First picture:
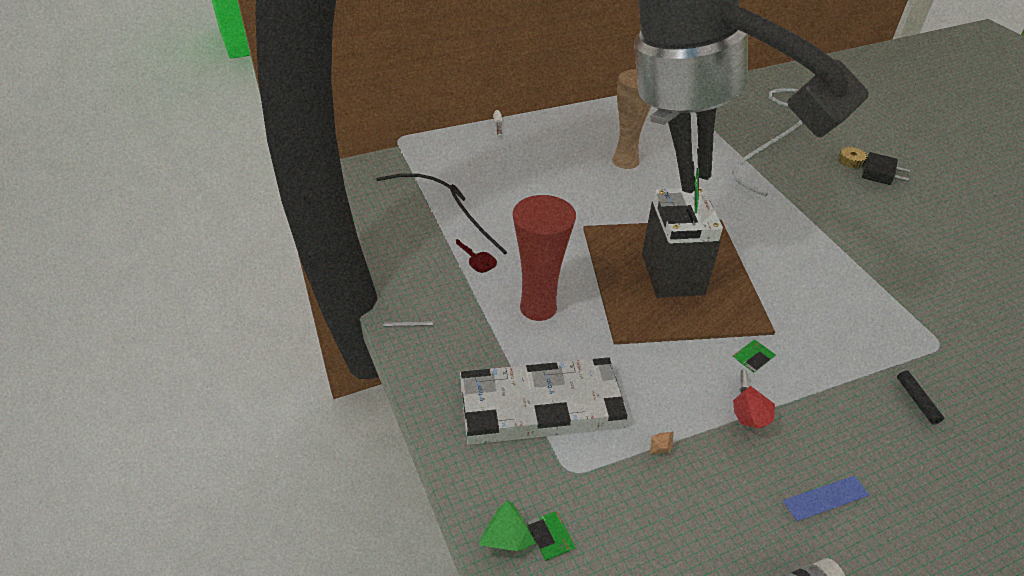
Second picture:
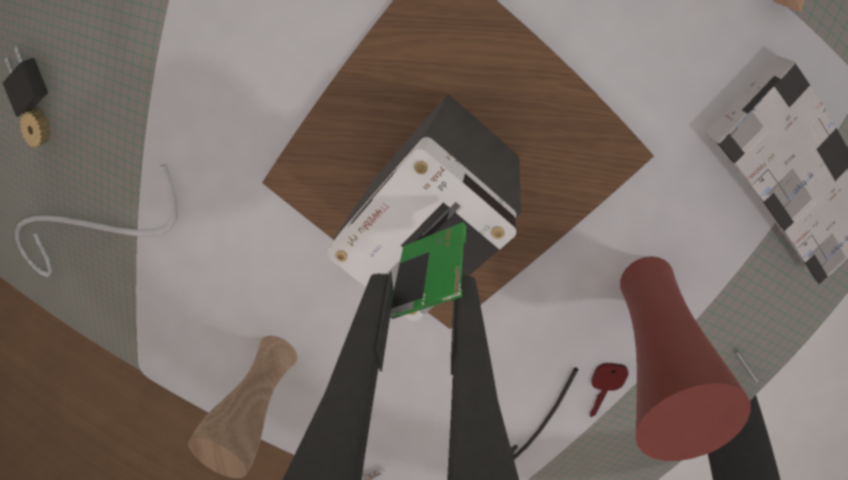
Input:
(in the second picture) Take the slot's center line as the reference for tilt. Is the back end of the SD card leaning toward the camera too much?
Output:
No
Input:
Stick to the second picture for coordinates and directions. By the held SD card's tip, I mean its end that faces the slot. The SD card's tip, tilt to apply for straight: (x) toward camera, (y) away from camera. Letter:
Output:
y
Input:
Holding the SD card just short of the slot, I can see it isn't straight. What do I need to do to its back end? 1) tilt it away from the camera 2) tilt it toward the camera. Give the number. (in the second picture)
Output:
2
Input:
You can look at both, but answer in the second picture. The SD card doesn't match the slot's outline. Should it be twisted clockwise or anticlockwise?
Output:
anticlockwise
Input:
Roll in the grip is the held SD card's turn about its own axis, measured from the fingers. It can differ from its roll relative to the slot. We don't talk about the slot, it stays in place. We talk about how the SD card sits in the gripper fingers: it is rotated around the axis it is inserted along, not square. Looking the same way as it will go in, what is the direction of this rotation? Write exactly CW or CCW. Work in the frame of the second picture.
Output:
CCW
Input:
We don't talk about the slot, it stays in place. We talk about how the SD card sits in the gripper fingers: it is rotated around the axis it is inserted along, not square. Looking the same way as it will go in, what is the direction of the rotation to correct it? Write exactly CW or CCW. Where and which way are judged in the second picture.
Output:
CW
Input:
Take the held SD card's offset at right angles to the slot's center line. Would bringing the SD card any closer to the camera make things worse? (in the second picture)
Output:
Yes
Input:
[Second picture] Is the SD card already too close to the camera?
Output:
Yes
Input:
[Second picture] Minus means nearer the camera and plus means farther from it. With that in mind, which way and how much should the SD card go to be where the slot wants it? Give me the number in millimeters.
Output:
+4 mm
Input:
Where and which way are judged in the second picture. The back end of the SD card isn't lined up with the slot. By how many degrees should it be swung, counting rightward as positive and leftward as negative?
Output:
-6°
